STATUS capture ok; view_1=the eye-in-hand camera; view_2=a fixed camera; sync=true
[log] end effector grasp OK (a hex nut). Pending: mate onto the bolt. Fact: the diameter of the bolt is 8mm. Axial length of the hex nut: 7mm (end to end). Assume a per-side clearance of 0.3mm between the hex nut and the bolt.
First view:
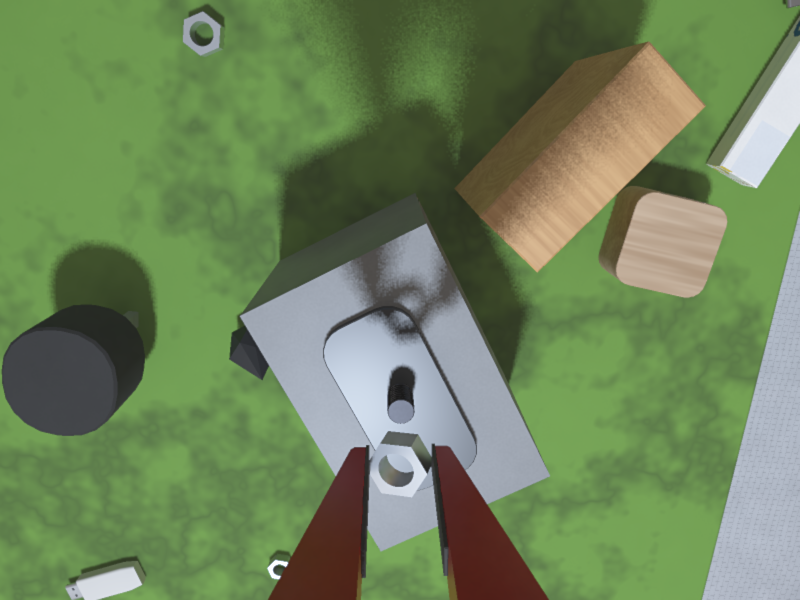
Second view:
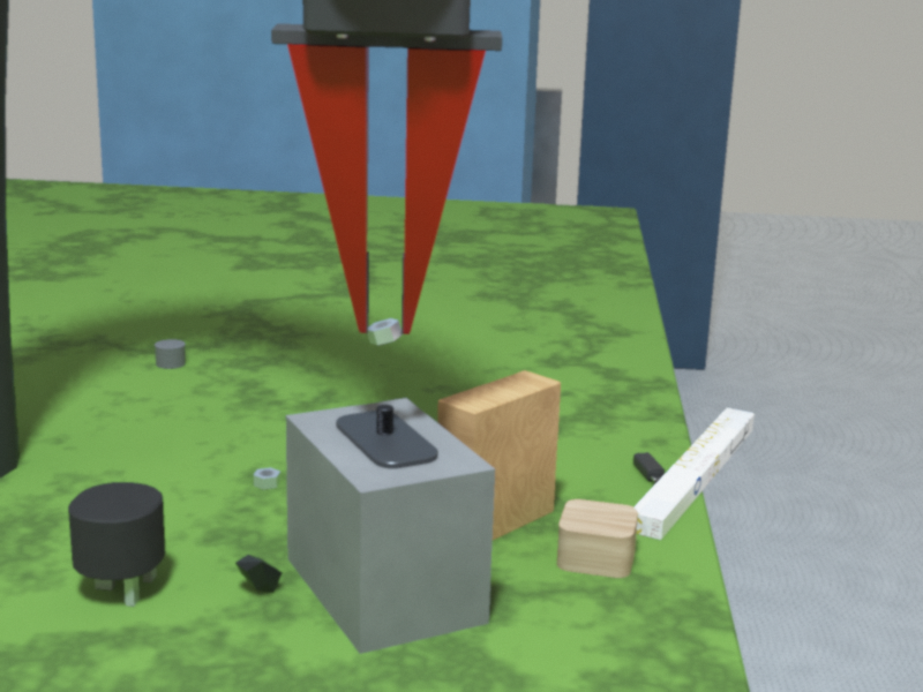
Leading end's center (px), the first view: (403, 456)
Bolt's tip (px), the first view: (401, 411)
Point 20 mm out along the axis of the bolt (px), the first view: (402, 446)
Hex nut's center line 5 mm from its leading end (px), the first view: (398, 466)
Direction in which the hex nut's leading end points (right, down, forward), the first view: [0.26, -0.26, 0.93]
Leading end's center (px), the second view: (386, 339)
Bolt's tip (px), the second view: (385, 407)
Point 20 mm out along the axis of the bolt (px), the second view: (385, 364)
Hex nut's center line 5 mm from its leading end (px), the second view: (383, 328)
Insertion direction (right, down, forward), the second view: [-0.03, 0.95, 0.31]
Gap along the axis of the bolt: 30.6 mm
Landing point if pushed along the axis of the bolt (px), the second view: (385, 404)
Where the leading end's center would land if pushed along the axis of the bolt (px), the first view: (401, 401)
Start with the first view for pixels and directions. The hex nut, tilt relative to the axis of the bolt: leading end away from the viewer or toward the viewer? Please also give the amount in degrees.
1° away
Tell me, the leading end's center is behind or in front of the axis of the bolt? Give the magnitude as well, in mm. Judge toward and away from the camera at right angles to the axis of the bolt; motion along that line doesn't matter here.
3.1 mm in front
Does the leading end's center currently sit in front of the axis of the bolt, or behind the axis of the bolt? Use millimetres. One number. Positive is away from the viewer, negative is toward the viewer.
-3.1
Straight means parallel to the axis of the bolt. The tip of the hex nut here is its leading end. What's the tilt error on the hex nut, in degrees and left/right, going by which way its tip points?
17° right
